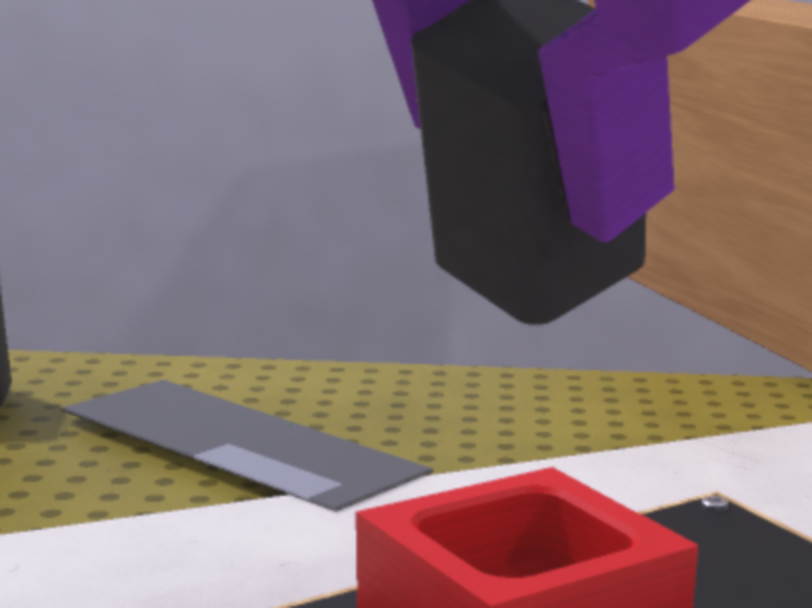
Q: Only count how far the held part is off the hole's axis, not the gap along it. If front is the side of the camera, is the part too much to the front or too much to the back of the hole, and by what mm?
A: Too much to the back, 2 mm.
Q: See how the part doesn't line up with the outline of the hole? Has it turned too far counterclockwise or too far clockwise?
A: counterclockwise
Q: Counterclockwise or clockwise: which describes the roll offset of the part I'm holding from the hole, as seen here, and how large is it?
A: Counterclockwise, 7°.
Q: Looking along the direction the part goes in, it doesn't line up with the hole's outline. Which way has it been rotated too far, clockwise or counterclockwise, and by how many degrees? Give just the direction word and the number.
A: counterclockwise 7
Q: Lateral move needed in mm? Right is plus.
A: -1 mm
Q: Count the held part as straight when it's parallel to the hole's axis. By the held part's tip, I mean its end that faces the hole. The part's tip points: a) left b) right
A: b
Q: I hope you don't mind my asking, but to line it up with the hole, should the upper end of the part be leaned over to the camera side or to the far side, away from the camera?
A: Far side
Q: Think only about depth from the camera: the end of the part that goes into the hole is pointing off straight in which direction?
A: Away from the camera
